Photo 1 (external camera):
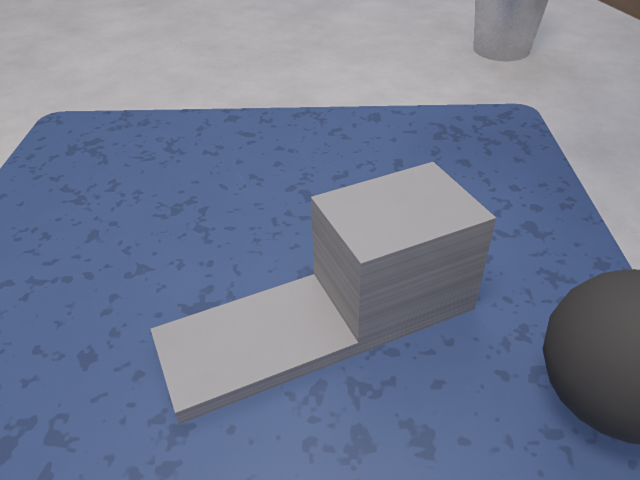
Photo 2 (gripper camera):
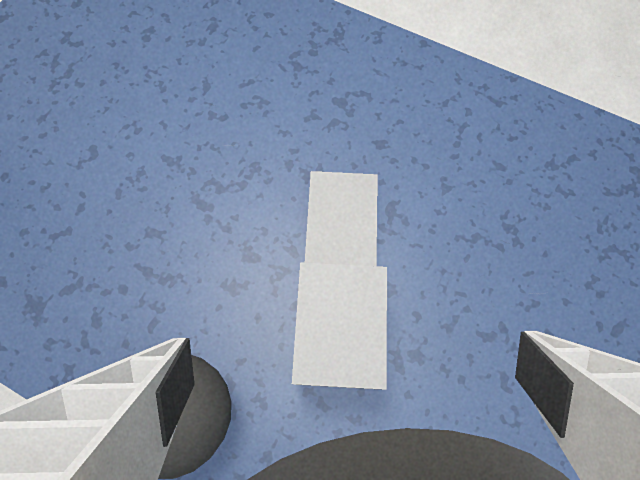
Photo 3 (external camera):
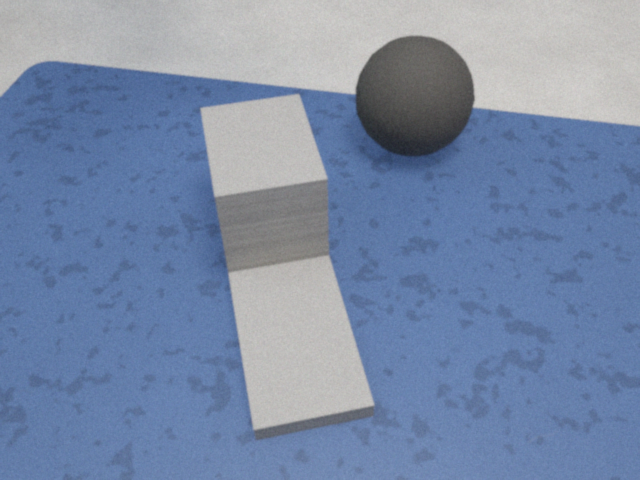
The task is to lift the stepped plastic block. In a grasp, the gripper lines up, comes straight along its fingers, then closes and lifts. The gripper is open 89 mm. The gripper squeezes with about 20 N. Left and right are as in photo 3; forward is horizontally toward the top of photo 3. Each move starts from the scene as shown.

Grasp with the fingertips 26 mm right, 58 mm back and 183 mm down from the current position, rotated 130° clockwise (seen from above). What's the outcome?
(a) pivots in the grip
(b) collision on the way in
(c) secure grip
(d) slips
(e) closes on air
d

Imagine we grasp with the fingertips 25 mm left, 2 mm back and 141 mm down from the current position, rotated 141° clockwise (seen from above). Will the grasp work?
No

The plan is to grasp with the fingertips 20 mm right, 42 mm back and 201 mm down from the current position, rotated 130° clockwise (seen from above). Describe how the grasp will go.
A finger hits the stepped plastic block on the way in.

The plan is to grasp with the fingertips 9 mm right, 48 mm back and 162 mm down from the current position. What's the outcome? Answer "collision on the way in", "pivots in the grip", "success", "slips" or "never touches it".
success

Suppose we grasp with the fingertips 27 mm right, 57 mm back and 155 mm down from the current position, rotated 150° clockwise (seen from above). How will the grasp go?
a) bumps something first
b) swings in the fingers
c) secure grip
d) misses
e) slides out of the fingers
e

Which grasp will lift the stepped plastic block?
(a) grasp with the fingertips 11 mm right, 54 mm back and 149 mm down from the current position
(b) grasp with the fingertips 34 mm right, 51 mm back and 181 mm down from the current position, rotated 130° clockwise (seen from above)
(a)
